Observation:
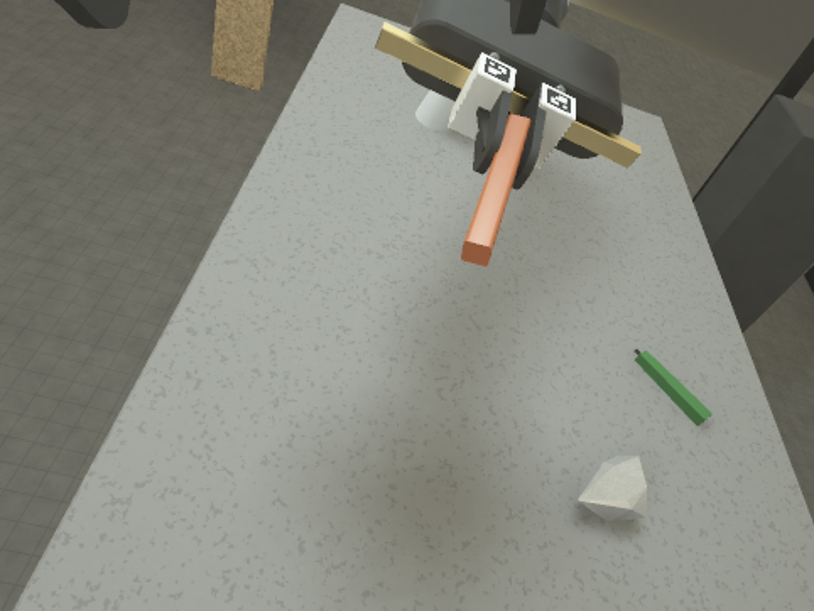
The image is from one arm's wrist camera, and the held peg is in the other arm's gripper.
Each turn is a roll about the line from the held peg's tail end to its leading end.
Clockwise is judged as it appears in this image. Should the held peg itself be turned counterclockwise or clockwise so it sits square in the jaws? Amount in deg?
Clockwise, 17.6 degrees
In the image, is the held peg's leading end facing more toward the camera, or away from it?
Toward
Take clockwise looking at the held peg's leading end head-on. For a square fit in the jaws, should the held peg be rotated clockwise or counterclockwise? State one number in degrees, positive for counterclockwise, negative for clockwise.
-17.6
